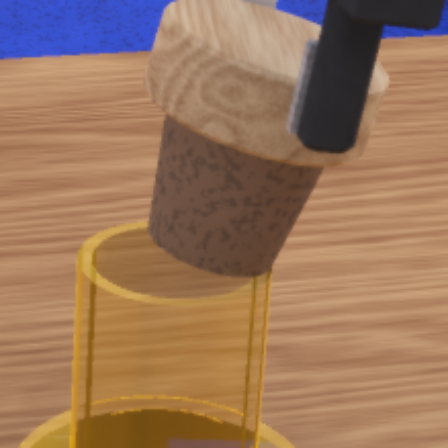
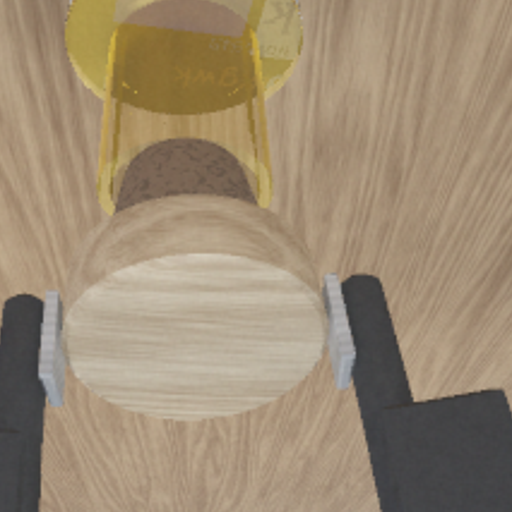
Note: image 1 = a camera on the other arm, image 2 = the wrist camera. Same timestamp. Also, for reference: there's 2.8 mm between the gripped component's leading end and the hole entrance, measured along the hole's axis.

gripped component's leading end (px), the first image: (210, 244)
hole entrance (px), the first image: (174, 261)
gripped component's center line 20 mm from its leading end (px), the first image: (244, 142)
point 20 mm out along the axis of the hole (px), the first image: (181, 155)
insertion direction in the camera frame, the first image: [-0.05, 0.95, 0.30]
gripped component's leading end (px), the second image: (184, 186)
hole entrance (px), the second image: (185, 194)
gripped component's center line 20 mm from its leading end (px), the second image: (189, 261)
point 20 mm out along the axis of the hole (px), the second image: (186, 282)
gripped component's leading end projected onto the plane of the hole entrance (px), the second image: (183, 174)
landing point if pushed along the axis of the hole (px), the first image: (209, 259)
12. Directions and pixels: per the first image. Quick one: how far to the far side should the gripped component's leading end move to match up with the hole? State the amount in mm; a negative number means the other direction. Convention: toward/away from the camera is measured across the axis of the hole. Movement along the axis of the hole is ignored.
-1.7
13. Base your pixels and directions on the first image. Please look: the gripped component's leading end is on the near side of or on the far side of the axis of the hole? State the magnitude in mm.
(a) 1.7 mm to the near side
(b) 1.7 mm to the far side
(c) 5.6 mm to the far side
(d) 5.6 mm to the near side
b
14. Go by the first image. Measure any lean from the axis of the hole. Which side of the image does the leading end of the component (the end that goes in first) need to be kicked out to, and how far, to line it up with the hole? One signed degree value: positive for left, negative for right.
-14°
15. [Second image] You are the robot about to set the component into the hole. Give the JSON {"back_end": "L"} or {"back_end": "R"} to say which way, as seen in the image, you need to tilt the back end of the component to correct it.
{"back_end": "L"}
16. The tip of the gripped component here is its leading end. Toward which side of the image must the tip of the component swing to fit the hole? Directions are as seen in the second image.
Right
